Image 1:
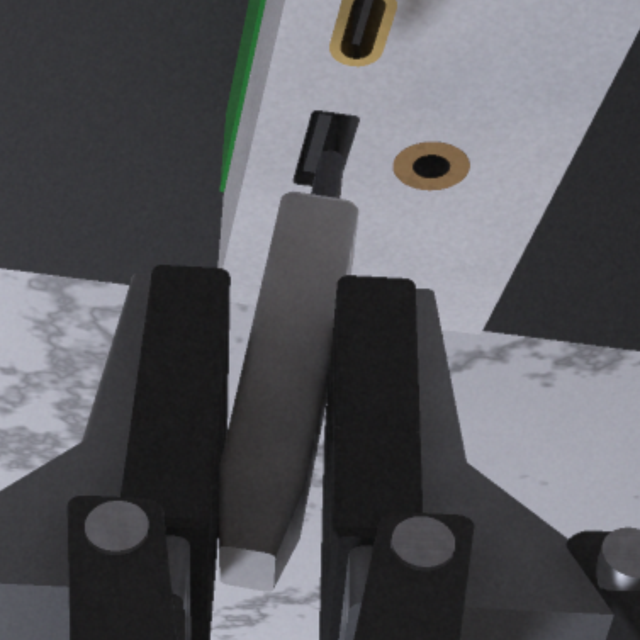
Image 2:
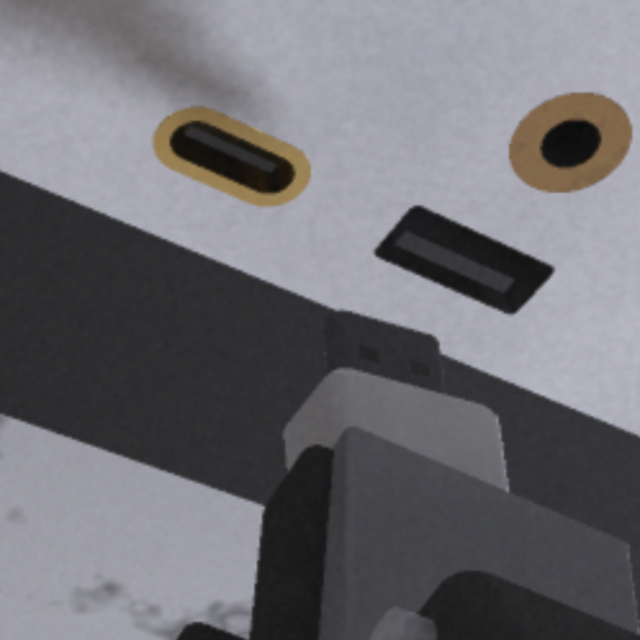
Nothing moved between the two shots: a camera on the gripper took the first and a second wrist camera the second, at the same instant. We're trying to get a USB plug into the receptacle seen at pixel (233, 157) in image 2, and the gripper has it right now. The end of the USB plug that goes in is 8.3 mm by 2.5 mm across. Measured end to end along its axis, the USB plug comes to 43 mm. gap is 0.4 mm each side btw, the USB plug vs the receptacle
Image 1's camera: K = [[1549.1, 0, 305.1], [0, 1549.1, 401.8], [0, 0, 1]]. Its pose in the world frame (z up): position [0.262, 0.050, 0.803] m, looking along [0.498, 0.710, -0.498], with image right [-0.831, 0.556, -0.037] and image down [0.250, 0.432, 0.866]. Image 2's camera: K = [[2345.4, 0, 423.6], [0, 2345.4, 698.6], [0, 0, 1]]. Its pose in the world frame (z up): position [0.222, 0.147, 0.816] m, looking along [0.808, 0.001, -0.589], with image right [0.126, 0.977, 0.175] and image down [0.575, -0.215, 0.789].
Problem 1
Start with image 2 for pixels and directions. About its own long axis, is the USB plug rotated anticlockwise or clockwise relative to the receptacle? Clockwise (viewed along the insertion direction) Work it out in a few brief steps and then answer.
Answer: Across its leading end, its midline runs from (324, 315) to (435, 347)
Matched to the receptacle, that would run from (328, 310) to (430, 351)
So it's rolled about 8° anticlockwise
Answer: anticlockwise

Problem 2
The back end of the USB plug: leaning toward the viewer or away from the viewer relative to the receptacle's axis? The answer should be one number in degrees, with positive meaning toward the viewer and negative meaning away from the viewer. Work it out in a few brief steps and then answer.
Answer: If it were straight, the USB plug would be seen about 45° from end-on
It's seen about 51° from end-on
Its back end leans 51 - 45 = 6° away from the viewer, so its leading end points toward the viewer
Answer: -6

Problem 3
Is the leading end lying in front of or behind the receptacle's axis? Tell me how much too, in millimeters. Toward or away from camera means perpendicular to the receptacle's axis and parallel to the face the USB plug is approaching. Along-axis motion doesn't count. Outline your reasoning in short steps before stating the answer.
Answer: Image 2: leading end at (380, 331), receptacle at (233, 157)
Image 1: leading end at (330, 176), receptacle at (362, 26)
Let g be the gap along the axis, d the offset away from image 2's camera, and s the offset to the right in image 2
s ≈ 6.9 mm
In image 2 it looks 12.3 mm out along the axis: 0.65 g + 0.76 d - 0.03 s = 12.3
In image 1 it looks -2.8 mm across the axis (right is positive): -0.84 d + 0.54 s = -2.8
Solving: g = 10.2 mm, d = 7.8 mm
Answer: behind, 7.8 mm

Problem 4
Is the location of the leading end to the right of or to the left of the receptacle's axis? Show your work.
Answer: Leading end at (380, 331), receptacle at (233, 157)
Gap along the axis ≈ 10.2 mm
Pushed straight in, it lands at (355, 224)
Its miss has a component of 105.6 px to the right
Scale that way ≈ 15.29 px/mm
Offset = 105.6 / 15.29 = 6.9 mm
Answer: right

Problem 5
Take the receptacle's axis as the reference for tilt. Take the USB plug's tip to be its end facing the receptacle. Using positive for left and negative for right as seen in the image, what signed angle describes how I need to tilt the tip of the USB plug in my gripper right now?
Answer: 5°

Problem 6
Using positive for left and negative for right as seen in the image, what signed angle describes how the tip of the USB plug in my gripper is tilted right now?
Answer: -5°

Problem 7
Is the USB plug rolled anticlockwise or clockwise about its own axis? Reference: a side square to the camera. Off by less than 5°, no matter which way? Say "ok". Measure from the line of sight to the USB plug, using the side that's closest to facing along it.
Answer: clockwise
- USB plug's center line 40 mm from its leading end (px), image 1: (253, 539)
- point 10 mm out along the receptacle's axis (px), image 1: (360, 107)
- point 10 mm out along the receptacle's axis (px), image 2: (253, 264)
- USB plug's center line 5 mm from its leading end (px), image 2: (387, 393)
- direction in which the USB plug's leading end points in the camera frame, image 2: [-0.10, -0.86, 0.50]
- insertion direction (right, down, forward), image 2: [-0.17, -0.79, 0.59]
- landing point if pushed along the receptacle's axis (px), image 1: (333, 96)
